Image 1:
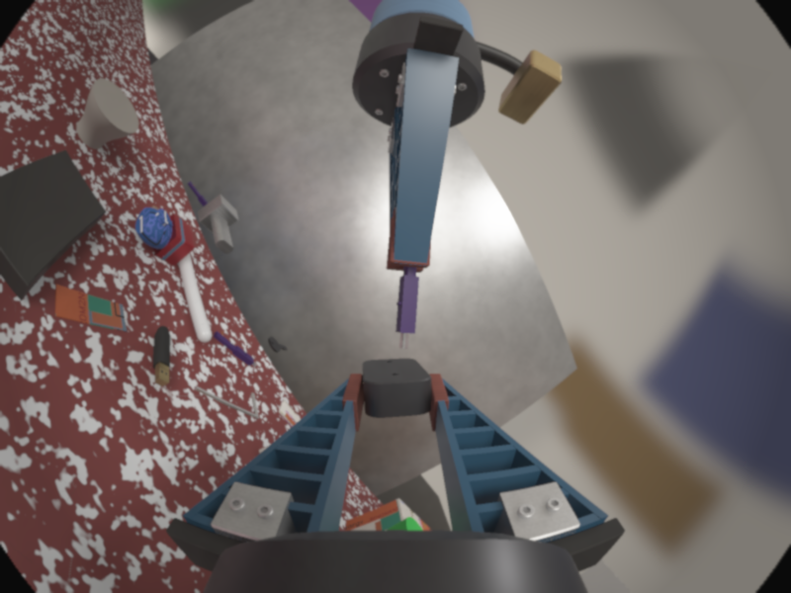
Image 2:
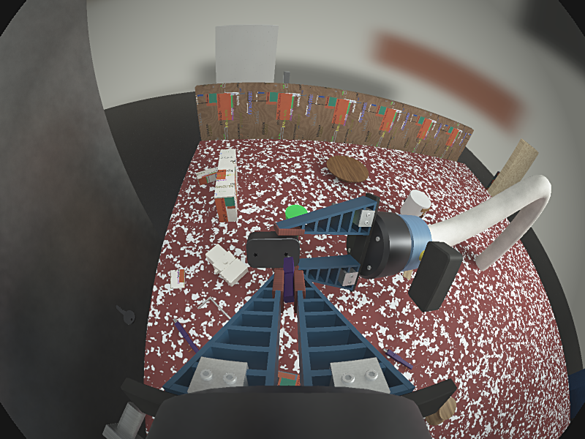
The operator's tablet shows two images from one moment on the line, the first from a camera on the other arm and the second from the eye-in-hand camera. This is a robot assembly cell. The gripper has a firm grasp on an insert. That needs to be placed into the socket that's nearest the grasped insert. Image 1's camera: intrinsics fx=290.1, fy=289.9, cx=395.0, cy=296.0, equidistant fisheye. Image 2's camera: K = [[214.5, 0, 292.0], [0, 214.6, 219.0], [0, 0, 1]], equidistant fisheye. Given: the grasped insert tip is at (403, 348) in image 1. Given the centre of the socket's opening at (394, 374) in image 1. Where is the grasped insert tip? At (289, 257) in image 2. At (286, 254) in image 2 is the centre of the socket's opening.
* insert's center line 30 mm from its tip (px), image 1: (409, 281)
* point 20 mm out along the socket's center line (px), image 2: (287, 266)
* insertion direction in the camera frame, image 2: [-0.08, -0.35, 0.93]
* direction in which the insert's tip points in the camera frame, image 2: [-0.01, -0.24, 0.97]
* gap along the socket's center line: 12.2 mm
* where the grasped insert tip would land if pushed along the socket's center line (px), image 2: (288, 250)
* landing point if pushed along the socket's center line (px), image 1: (404, 374)
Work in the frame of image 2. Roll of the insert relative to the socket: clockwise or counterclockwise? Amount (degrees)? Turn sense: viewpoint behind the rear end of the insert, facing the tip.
Unclear from this view: somewhere between 19° clockwise and 33° counterclockwise. A closer look or another angle would help.
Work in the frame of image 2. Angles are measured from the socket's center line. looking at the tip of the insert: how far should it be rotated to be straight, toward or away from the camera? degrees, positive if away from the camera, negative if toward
-7°
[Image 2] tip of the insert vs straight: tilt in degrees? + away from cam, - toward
+7°
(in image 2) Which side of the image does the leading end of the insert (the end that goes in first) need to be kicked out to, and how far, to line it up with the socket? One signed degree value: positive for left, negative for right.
3°
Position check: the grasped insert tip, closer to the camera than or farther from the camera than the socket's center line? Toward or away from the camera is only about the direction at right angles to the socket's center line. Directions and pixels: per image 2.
closer
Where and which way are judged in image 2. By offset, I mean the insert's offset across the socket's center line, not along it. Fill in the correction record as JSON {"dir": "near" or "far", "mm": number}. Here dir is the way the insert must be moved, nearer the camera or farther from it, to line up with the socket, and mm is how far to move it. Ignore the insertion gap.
{"dir": "far", "mm": 3.9}
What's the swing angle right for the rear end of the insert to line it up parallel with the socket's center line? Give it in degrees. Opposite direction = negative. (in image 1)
-6
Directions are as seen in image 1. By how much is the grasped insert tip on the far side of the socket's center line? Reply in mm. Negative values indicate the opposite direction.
-1.3
